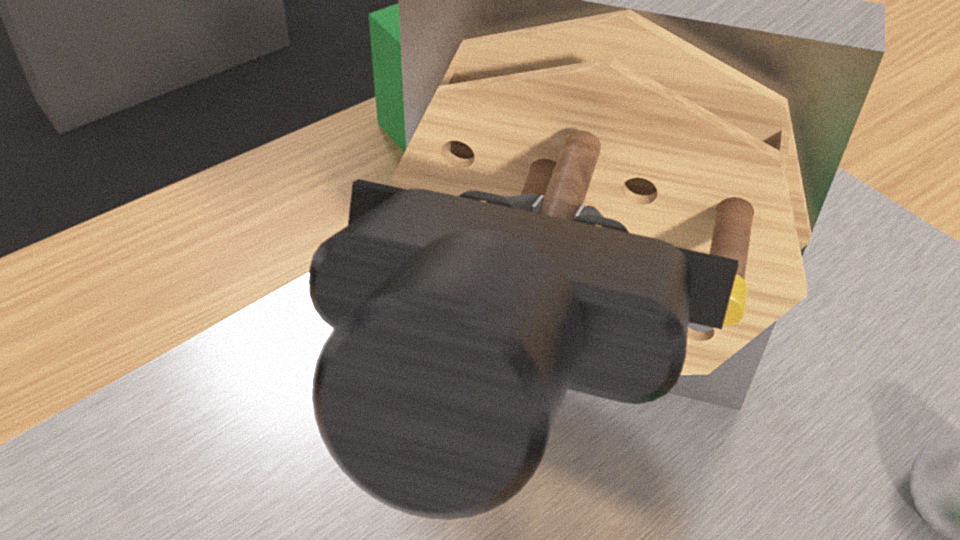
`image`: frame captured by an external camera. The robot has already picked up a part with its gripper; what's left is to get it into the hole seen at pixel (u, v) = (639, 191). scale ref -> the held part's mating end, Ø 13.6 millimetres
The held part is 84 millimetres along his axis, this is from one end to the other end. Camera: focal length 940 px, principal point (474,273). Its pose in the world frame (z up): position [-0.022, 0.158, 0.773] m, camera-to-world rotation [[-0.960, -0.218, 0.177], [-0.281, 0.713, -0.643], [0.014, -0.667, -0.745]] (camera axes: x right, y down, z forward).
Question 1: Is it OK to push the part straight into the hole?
No. Move the part 25.2 mm right and 21.2 mm away from the camera. Then guide it straight in.
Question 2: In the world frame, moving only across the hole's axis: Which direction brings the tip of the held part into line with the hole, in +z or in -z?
-z
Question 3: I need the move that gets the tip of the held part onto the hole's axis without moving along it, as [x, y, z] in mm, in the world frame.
[-23.1, 0.0, -23.4]
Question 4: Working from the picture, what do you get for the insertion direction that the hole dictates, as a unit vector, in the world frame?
[0.00, -1.00, 0.00]
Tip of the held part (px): (582,145)
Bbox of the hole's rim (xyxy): [621, 177, 657, 204]
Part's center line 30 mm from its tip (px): (564,197)
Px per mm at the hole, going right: 2.6
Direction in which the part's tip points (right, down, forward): [0.29, -0.69, 0.66]
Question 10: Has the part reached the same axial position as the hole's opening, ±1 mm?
No
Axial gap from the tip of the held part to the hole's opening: 7.4 mm
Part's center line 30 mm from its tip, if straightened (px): (565,199)
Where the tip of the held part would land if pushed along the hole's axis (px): (587,132)
